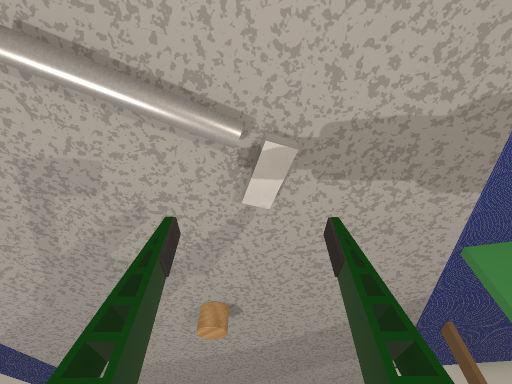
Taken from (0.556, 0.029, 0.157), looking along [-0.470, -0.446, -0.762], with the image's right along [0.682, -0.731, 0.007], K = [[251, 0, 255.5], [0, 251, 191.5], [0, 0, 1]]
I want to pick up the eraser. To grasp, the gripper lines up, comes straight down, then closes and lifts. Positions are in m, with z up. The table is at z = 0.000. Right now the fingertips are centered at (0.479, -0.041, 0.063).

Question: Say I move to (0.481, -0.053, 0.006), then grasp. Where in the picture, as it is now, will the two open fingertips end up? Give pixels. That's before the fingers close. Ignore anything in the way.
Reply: (212, 173) and (321, 174)

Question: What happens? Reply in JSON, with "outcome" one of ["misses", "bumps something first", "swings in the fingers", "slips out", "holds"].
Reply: {"outcome": "holds"}

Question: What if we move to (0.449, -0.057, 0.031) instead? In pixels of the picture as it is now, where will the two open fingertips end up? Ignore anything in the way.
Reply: (186, 222) and (296, 222)

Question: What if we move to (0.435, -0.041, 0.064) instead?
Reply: (141, 261) and (270, 261)

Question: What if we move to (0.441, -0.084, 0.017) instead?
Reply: (211, 230) and (308, 230)

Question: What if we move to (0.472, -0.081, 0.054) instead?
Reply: (228, 247) and (350, 248)

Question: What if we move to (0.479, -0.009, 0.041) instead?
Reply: (137, 169) and (282, 170)

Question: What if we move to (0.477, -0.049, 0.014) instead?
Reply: (203, 181) and (315, 181)
